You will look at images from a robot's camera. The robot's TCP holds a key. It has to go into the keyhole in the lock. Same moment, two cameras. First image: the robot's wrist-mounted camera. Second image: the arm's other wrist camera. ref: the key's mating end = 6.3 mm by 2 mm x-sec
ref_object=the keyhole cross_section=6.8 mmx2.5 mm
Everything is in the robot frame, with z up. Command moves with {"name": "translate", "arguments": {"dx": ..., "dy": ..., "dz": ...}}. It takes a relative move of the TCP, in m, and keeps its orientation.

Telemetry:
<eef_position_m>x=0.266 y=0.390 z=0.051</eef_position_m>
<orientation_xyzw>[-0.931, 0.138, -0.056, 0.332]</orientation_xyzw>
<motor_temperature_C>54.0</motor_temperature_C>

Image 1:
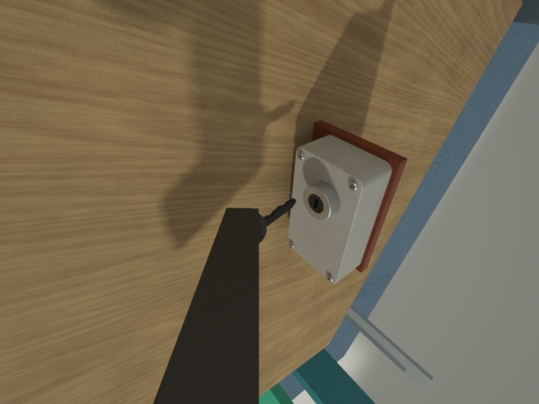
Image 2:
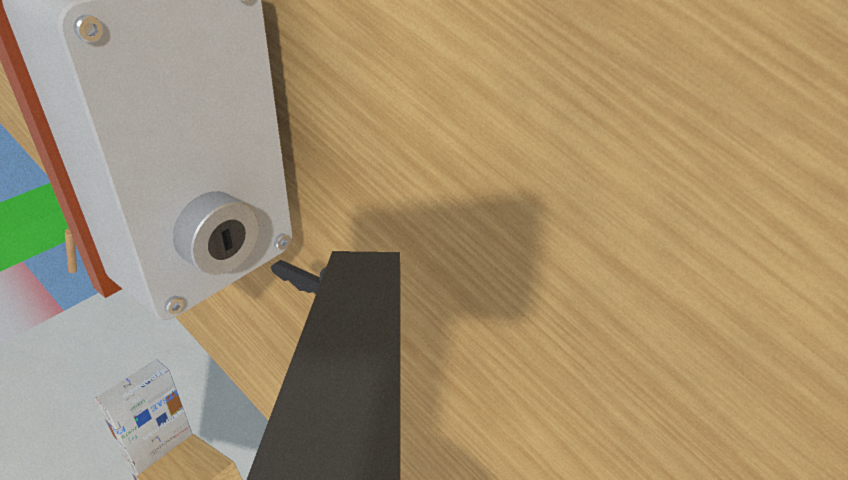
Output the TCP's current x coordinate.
0.266
